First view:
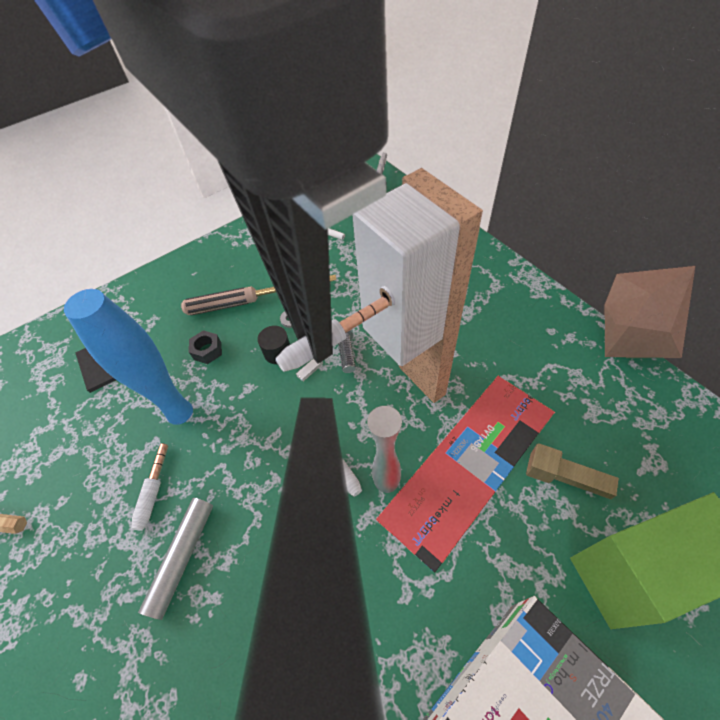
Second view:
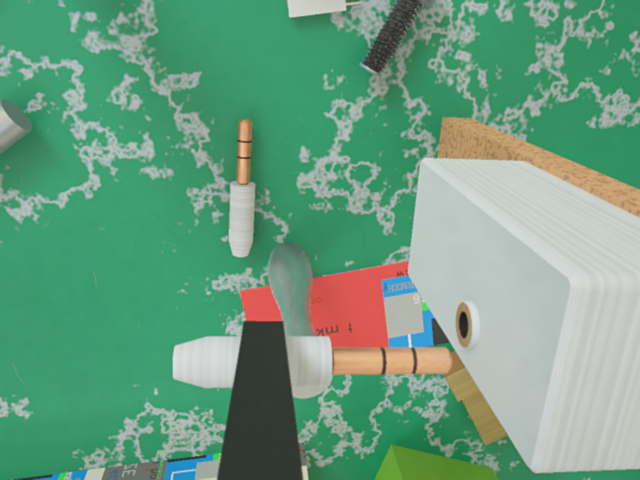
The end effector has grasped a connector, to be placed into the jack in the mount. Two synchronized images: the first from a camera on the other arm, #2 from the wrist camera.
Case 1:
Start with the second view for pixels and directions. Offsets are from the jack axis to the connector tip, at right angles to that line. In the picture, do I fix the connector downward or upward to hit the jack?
Fix it upward in the picture.
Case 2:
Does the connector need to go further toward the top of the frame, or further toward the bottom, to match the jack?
Further toward the top
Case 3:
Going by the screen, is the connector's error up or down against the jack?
The error is down on the screen.
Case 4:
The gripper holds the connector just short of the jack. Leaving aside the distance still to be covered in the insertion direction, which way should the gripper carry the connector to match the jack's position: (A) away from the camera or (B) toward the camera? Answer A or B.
A
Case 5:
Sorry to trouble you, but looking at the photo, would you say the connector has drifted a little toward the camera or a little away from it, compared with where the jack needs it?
toward
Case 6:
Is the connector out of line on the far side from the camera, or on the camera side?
On the camera side, 1.7 mm.
